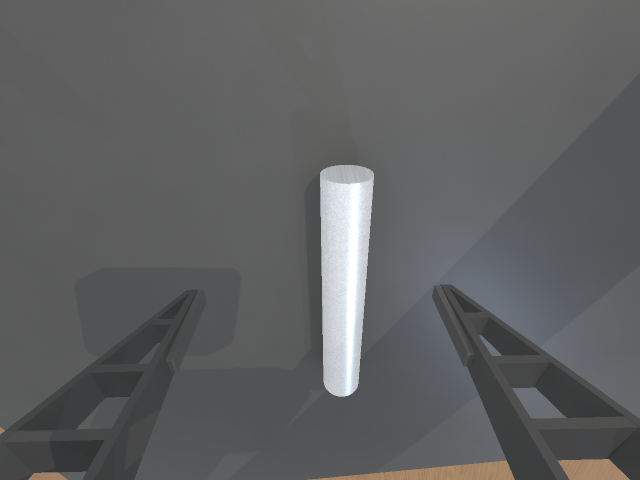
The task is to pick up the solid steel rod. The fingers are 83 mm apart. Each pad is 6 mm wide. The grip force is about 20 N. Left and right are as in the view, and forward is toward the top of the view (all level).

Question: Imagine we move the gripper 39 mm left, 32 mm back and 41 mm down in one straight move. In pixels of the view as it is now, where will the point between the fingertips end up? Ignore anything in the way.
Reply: (243, 288)

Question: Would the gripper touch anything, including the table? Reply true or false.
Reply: true

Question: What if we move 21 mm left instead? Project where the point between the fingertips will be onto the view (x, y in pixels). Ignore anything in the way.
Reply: (261, 293)

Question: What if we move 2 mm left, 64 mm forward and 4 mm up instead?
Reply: (312, 109)
